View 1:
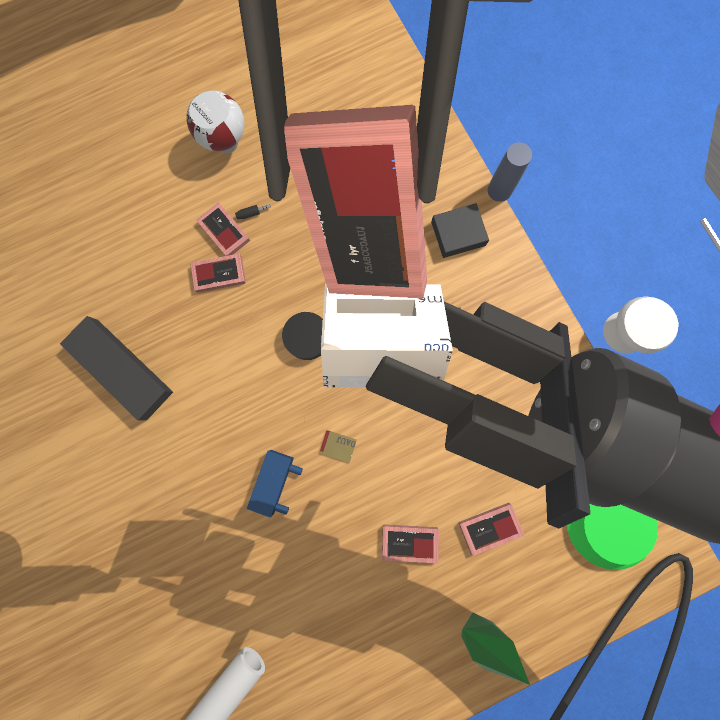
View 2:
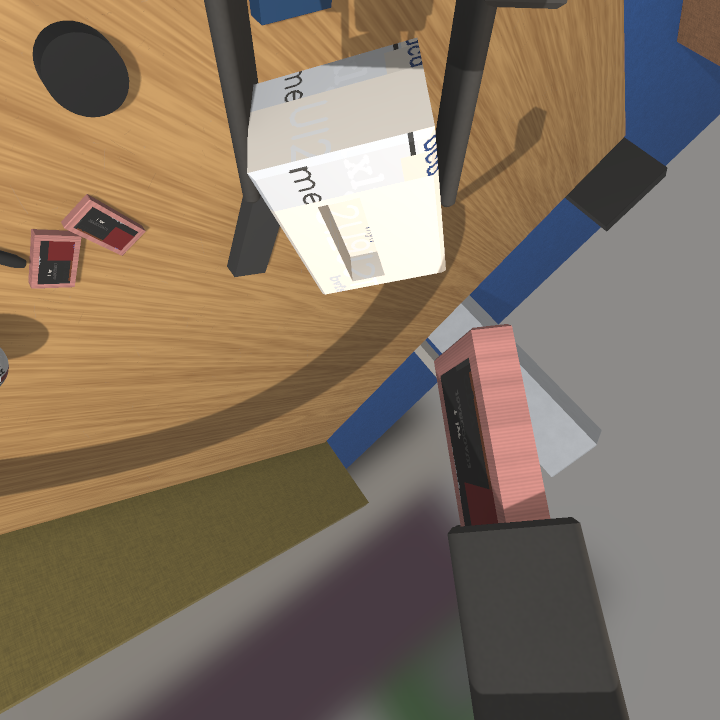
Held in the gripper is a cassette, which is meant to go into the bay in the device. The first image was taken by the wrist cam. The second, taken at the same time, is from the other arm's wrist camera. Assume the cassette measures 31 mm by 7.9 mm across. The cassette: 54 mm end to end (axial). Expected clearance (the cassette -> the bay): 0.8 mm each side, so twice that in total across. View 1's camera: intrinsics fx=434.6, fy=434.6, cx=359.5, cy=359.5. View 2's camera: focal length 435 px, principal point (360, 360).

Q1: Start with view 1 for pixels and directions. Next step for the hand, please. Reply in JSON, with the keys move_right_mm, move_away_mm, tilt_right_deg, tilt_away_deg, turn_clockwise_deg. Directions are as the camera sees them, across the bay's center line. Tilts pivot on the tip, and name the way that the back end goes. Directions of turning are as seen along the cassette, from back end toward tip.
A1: {"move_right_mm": -0.1, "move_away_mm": 22.6, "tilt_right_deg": 11, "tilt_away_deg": 1, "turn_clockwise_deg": -15}

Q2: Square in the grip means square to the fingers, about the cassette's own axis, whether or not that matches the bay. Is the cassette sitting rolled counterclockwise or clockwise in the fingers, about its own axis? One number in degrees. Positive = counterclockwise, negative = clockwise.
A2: -15
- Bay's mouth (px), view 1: (376, 307)
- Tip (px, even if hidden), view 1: (377, 288)
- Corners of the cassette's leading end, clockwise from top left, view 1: (337, 279), (425, 283), (421, 298), (331, 293)
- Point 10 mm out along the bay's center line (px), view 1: (377, 288)
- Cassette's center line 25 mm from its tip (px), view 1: (365, 222)
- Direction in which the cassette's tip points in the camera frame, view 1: [0.17, 0.61, 0.77]
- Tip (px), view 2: (466, 343)
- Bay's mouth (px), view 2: (355, 245)
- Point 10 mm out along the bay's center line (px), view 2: (358, 279)
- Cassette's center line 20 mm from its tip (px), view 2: (482, 434)
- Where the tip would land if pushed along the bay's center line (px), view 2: (445, 231)
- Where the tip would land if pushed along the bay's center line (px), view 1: (373, 349)
